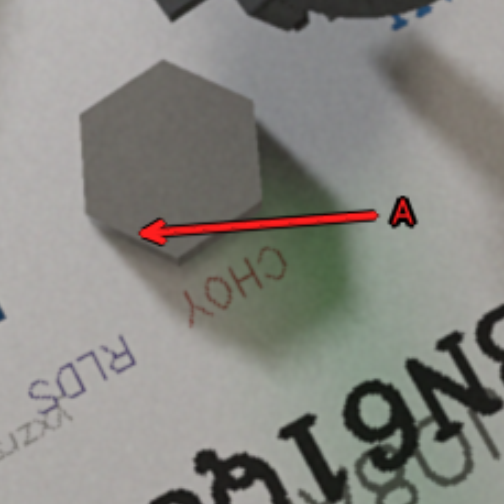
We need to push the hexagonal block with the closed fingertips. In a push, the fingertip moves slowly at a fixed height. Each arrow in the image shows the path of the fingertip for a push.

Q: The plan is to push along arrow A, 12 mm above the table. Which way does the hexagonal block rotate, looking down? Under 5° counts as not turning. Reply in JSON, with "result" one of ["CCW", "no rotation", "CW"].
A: {"result": "CW"}
